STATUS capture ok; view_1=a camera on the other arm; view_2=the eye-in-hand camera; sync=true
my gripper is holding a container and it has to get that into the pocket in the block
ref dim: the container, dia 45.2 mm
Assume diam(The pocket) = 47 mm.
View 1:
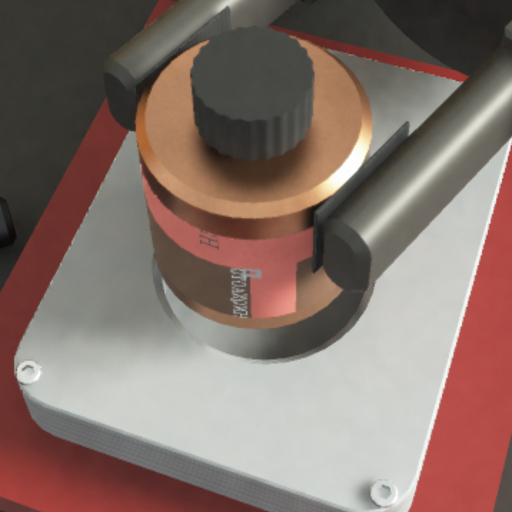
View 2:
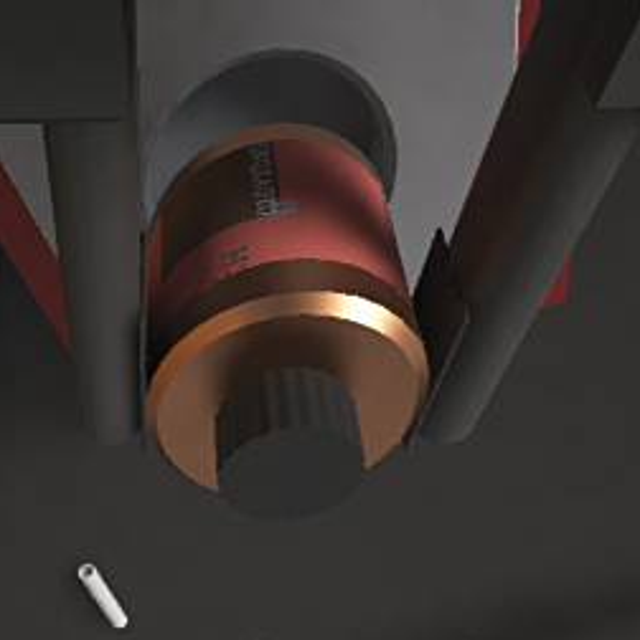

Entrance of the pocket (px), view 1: [263, 261]
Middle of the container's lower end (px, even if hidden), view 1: [256, 241]
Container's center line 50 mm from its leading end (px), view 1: [252, 100]
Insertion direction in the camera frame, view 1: [0.04, 0.61, 0.79]
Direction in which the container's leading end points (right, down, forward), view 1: [0.04, 0.61, 0.79]
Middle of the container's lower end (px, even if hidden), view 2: [263, 242]
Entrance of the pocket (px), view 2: [261, 198]
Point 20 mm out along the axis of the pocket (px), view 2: [269, 263]
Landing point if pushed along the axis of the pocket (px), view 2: [259, 208]
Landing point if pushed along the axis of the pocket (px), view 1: [257, 266]
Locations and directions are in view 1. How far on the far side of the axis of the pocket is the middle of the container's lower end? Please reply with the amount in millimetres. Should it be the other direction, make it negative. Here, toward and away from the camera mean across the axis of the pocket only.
-1
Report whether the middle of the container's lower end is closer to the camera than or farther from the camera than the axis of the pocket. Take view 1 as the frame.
Closer
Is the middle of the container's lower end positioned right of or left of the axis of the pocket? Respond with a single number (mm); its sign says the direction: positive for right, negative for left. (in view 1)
-2
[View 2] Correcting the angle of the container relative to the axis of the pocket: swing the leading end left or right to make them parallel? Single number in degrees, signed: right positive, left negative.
0
